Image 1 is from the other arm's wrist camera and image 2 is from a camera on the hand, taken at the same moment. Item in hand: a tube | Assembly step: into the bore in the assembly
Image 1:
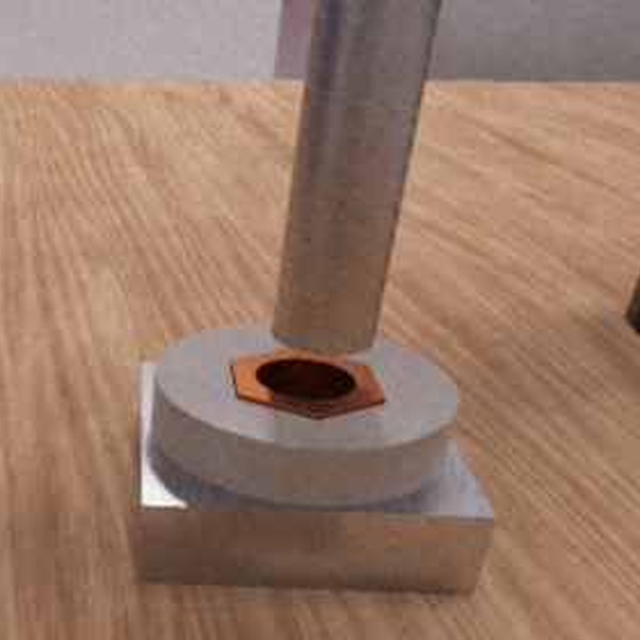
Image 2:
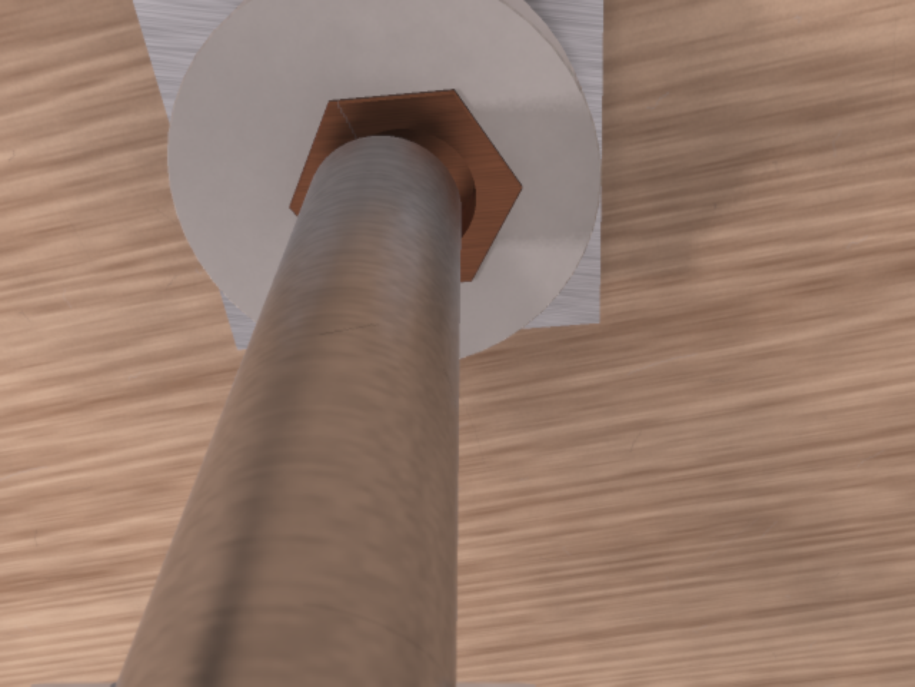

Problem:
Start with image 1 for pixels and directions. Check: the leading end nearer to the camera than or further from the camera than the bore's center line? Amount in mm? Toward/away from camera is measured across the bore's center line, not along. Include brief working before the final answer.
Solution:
Image 1: leading end at [322, 336], bore at [305, 378]
Image 2: leading end at [384, 209], bore at [404, 198]
Let g be the gap along the axis, d the offset away from image 1's camera, and s the offset to the right in image 1
s ≈ 2.6 mm
In image 1 it looks 11.4 mm out along the axis: 0.92 g + 0.4 d = 11.4
In image 2 it looks -3.2 mm across the axis (right is positive): -1.0 d - 0.03 s = -3.2
Solving: g = 11.0 mm, d = 3.1 mm
Final answer: Further, 3.1 mm
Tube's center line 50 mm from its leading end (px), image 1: [355, 133]
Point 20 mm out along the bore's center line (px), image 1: [316, 306]
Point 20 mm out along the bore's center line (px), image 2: [398, 248]
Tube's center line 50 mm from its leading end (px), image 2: [352, 382]
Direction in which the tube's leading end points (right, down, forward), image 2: [0.01, -0.57, 0.82]
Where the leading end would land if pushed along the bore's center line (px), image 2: [389, 184]
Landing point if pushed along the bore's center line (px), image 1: [315, 374]
